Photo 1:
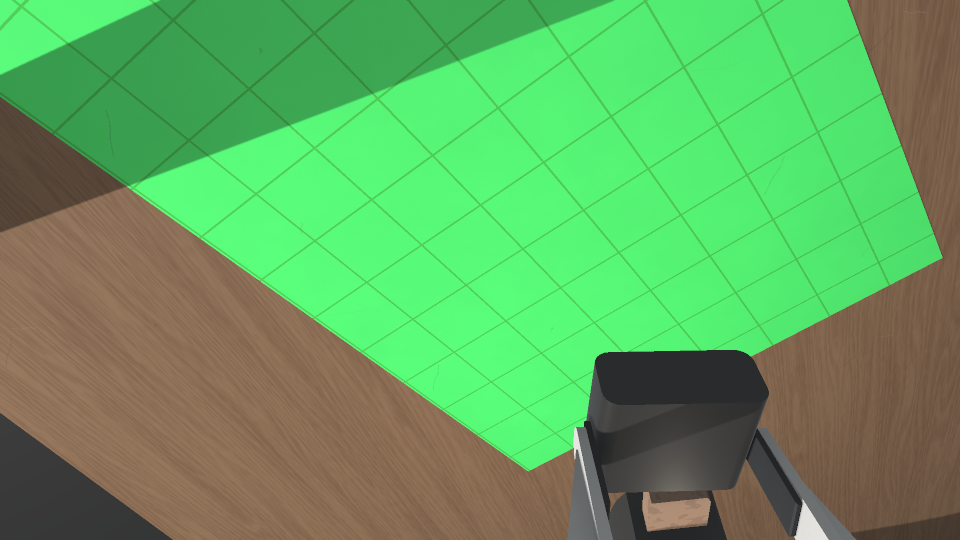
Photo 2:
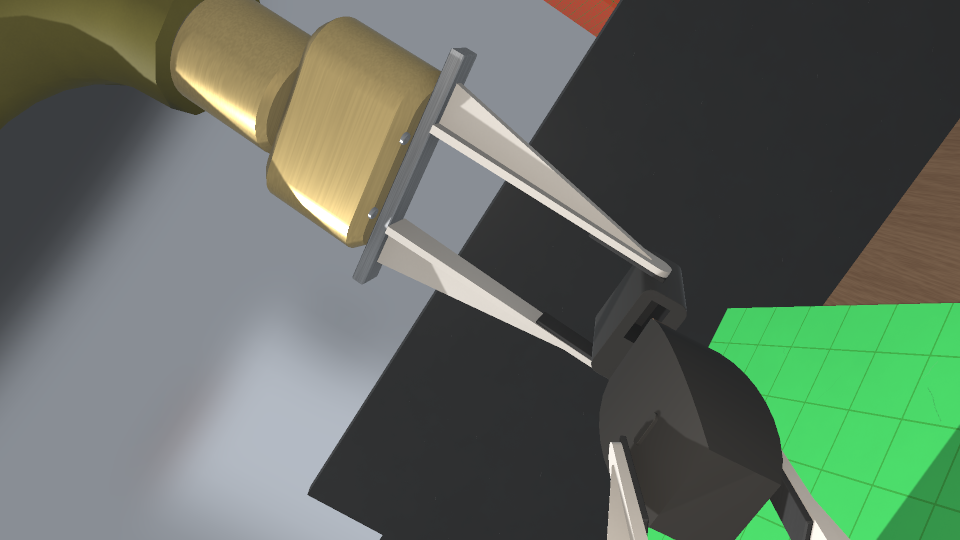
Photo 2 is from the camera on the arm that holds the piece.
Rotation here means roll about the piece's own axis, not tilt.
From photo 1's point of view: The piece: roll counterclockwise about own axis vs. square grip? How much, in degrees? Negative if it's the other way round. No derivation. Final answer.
28.3

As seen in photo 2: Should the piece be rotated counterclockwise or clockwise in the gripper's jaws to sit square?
counterclockwise

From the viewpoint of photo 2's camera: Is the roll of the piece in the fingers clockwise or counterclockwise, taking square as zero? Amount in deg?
28.3° clockwise

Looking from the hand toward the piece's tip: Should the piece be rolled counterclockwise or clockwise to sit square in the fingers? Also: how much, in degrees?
28.3° counterclockwise
